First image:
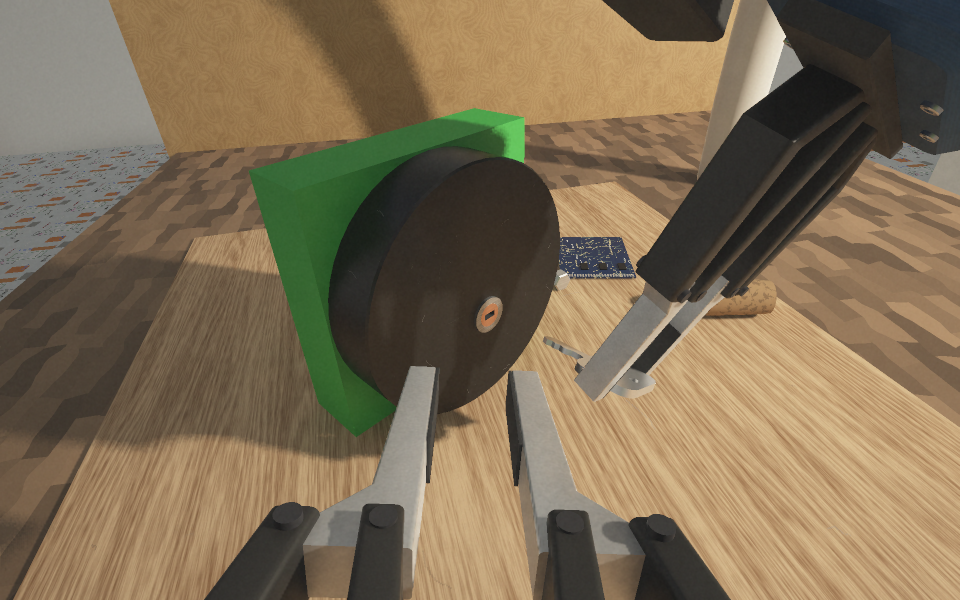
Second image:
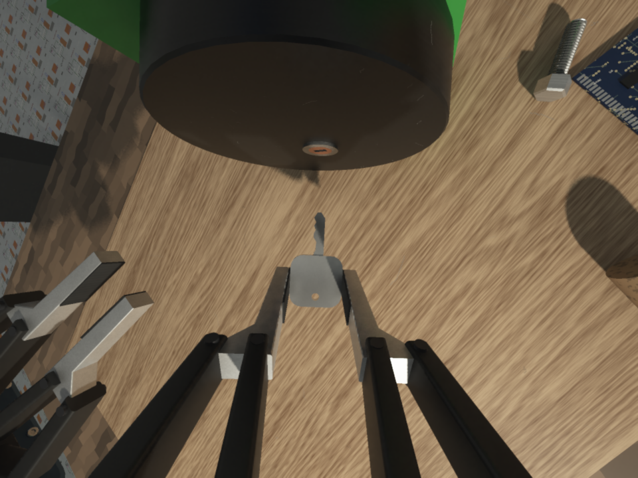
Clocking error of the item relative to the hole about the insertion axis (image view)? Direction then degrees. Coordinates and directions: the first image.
CW 24.0 deg
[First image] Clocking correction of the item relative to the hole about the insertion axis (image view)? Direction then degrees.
CCW 24.0 deg
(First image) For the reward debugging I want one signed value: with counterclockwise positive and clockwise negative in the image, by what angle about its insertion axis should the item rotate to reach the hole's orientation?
24.0°
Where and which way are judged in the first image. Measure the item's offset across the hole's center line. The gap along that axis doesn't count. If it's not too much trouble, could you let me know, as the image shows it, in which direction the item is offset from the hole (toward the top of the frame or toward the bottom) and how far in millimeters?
Toward the top of the frame, 1.9 mm
